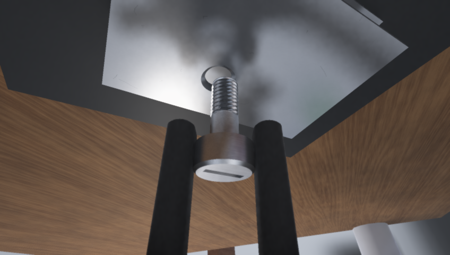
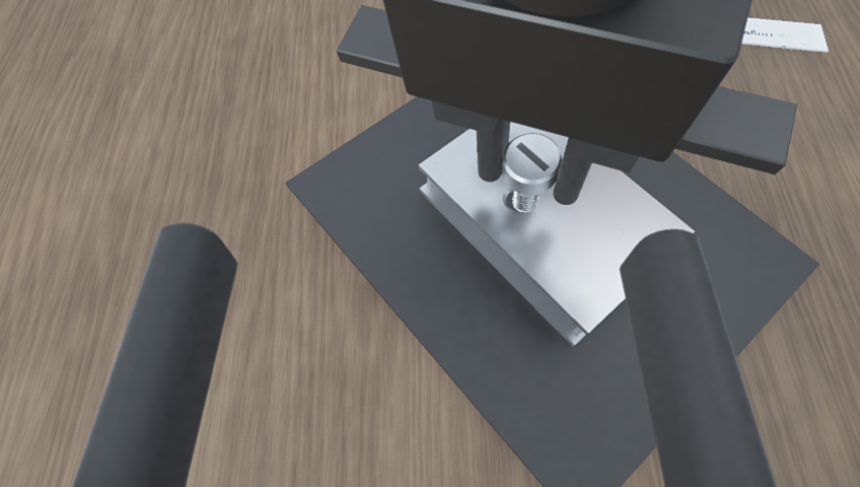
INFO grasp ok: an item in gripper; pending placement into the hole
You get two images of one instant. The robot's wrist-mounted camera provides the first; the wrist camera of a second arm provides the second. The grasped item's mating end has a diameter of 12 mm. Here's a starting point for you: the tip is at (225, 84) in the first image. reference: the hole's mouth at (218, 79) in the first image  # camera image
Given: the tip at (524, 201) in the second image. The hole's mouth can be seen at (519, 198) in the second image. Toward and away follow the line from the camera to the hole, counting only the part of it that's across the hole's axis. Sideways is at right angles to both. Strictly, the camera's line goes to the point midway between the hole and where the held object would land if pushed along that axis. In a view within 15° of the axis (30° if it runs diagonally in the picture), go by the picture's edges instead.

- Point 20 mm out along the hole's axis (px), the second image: (526, 175)

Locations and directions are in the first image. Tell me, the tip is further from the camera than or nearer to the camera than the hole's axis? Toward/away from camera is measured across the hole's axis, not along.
Further

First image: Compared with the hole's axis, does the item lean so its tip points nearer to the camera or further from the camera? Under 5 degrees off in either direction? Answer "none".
Nearer

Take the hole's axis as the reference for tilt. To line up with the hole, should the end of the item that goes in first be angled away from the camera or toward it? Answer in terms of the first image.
away
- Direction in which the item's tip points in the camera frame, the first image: [0.01, -0.87, 0.50]
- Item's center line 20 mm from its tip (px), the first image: (224, 122)
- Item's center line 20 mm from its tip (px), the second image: (528, 182)
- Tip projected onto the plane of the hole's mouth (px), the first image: (224, 82)
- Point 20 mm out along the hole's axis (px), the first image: (220, 112)
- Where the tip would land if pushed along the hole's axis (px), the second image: (524, 203)

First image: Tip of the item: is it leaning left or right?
Right.
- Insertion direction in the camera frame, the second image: [0.00, 0.43, 0.90]

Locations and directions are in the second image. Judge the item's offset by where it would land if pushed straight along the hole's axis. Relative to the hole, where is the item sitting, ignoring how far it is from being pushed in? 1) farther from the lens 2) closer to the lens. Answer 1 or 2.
2

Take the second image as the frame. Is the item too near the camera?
Yes
